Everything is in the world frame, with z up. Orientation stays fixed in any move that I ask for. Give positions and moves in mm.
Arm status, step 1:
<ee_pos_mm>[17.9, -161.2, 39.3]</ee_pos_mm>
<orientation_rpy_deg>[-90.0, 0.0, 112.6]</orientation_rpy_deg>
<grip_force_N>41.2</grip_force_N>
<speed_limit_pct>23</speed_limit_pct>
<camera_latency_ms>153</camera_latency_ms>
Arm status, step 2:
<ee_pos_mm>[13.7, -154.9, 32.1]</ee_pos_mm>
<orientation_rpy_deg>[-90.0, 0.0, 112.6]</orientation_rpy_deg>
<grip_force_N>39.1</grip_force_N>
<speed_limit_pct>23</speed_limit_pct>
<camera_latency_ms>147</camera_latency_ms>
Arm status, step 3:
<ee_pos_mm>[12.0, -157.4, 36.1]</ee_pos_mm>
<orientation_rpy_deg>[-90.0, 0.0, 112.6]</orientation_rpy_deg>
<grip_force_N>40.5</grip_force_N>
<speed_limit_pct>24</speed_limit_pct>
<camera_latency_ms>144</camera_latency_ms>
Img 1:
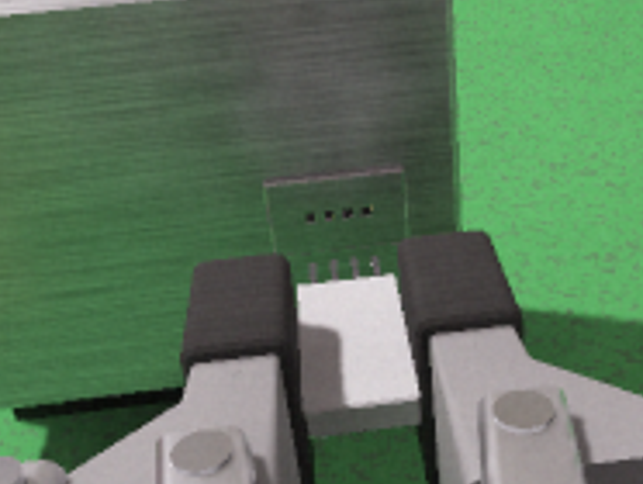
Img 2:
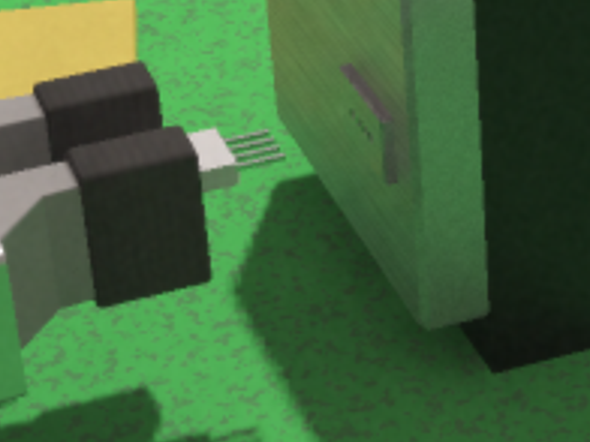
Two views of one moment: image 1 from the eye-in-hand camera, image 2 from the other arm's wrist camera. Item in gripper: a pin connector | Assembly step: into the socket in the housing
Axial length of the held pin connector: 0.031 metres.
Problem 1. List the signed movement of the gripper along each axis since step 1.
[-5.9, 3.8, -3.2]

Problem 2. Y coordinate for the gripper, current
-157.4
